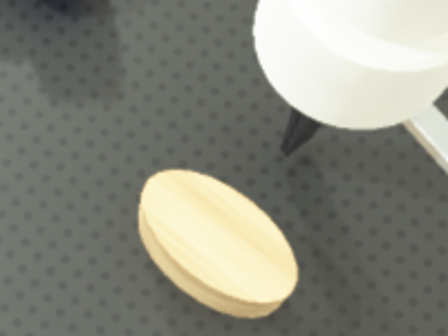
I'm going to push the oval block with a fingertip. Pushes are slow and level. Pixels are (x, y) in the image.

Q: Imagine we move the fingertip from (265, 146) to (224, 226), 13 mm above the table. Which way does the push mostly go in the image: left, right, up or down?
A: down

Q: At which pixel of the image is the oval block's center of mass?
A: (214, 245)

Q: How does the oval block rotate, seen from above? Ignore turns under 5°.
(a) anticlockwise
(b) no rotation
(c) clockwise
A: b
